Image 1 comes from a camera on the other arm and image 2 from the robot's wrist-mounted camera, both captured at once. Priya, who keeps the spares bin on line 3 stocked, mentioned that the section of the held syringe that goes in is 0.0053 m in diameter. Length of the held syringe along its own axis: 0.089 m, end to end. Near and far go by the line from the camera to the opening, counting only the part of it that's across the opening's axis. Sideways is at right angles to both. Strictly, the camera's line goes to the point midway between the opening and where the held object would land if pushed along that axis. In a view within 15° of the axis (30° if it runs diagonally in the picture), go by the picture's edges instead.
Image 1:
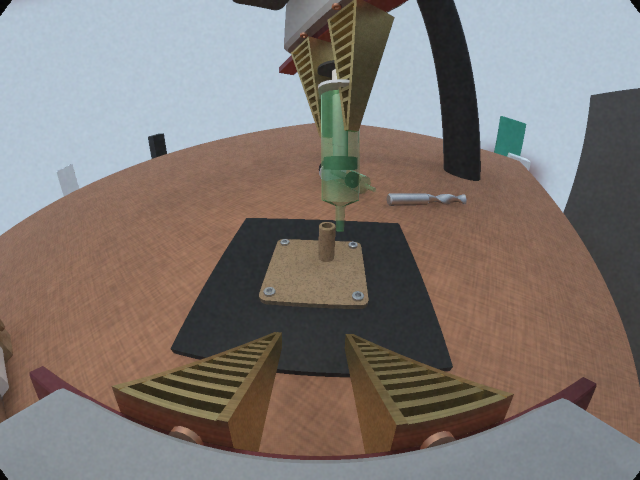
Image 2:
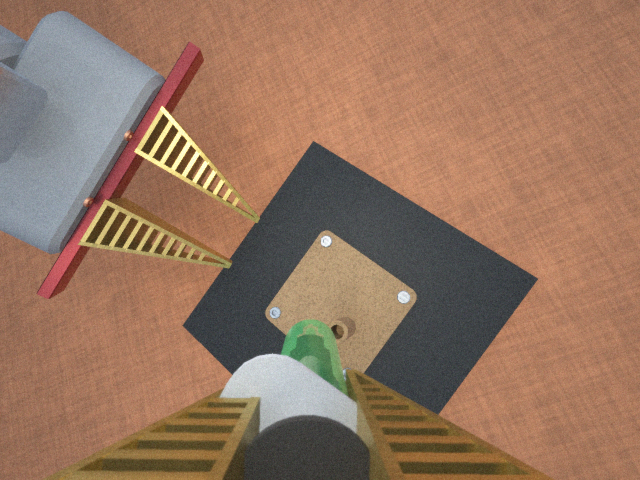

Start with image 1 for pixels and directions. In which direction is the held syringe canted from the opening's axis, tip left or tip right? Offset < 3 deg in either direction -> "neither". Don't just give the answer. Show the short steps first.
Tip at x=340, y=230
50 mm back along its center line: x=340, y=136
If it were straight, that would be at x=344, y=135
The difference has a component of 3.8 px left
At about 2.07 px/mm, that's 3.8 / 2.07 = 1.8 mm
Its back end leans asin(1.8 / 50) = 2° that way, so its tip points right
Answer: neither
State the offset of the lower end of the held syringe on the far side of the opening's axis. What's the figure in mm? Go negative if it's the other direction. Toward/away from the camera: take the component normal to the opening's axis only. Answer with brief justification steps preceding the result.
Image 1: tip at x=340, y=230, opening at x=327, y=225
Image 2: tip at x=310, y=332, opening at x=336, y=332
Let g be the gap along the axis, d the offset away from image 1's camera, and s the offset to the right in image 1
s ≈ 7.1 mm
In image 1 it looks -2.6 mm out along the axis: 0.88 g + 0.48 d - 0.01 s = -2.6
In image 2 it looks -4.8 mm across the axis (down is positive): 0.91 d + 0.41 s = -4.8
Solving: g = 1.7 mm, d = -8.5 mm
Answer: -8.5
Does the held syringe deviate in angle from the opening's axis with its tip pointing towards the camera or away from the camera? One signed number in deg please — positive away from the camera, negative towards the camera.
-18
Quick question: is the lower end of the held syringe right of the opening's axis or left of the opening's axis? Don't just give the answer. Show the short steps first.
Tip at x=340, y=230, opening at x=327, y=225
Gap along the axis ≈ 1.8 mm
Pushed straight in, it lands at x=339, y=233
Its miss has a component of 12.9 px right
Scale that way ≈ 1.81 px/mm
Offset = 12.9 / 1.81 = 7.1 mm
Answer: Right
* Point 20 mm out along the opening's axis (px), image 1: x=328, y=192
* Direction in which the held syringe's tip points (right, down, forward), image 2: [-0.02, 0.00, 1.00]
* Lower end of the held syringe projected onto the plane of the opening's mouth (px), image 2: x=311, y=332
